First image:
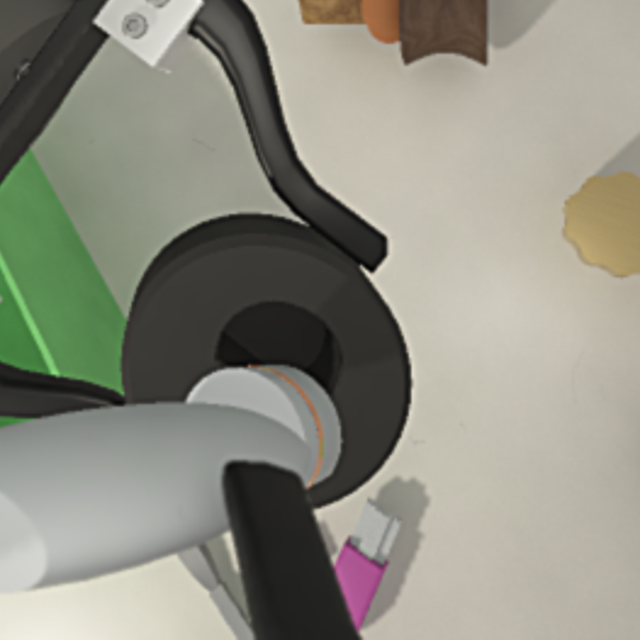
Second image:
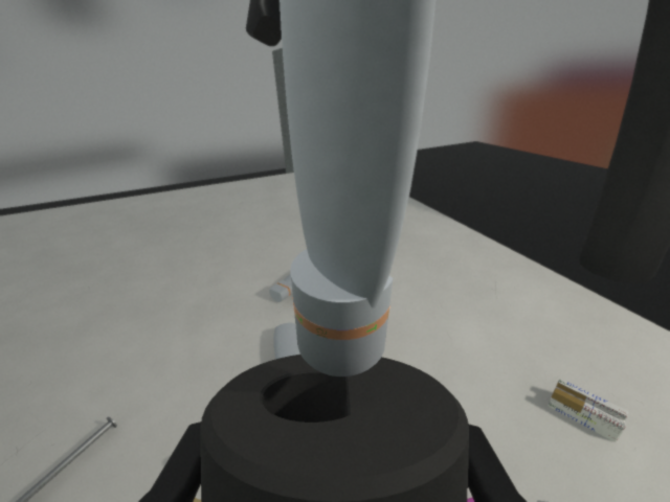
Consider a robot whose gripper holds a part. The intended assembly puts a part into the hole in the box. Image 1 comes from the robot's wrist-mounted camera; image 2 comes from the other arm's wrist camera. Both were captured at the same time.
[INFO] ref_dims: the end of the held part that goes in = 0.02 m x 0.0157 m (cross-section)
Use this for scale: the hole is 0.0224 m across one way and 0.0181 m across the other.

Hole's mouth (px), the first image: [278, 362]
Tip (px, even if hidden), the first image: [283, 426]
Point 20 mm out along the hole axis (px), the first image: [291, 414]
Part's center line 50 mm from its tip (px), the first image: [152, 464]
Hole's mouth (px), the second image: [314, 391]
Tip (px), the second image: [341, 340]
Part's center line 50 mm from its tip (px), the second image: [343, 103]
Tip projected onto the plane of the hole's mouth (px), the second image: [341, 383]
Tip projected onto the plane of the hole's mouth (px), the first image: [277, 399]

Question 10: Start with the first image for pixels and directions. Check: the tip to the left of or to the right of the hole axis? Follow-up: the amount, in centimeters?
Left, 0.17 cm

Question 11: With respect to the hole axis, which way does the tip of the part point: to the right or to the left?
Right

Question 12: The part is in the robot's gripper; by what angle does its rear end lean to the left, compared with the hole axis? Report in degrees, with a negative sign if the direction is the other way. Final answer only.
19

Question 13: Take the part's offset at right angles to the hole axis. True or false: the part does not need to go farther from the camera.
True

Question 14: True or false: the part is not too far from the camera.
False

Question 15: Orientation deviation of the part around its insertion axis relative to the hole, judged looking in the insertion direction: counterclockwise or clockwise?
counterclockwise

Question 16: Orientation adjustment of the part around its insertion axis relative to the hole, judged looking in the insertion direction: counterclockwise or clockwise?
clockwise

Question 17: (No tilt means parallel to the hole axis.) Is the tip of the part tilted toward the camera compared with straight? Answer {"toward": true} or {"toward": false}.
{"toward": false}

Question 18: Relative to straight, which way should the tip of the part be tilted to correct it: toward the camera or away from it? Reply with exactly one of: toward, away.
toward

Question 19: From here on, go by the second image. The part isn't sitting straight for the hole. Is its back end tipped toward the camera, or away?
Toward

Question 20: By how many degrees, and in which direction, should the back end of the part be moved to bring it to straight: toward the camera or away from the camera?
31°, away from the camera
